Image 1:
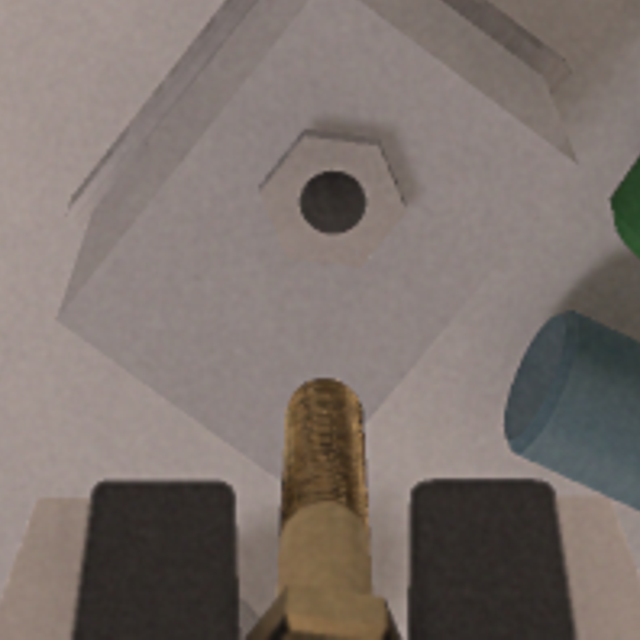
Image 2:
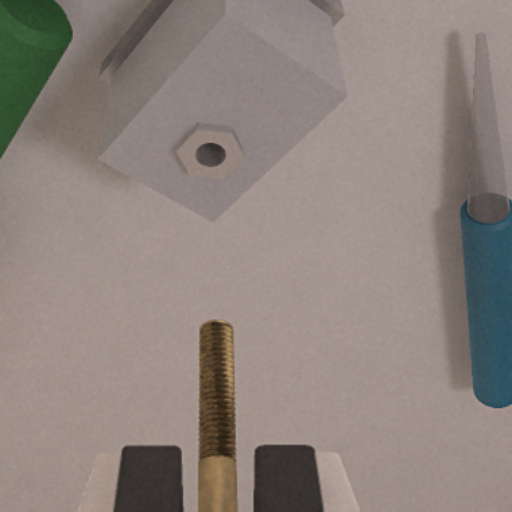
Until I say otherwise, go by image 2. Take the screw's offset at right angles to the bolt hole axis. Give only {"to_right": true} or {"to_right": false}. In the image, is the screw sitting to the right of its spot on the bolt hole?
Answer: {"to_right": true}

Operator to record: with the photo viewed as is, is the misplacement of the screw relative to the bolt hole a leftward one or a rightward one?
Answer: Rightward

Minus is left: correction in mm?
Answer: -0.8 mm

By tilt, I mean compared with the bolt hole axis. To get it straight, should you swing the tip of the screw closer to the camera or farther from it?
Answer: farther

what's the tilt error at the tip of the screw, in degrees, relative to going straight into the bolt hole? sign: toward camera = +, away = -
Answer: +6°

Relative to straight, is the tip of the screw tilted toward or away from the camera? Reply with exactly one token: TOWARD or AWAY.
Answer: TOWARD
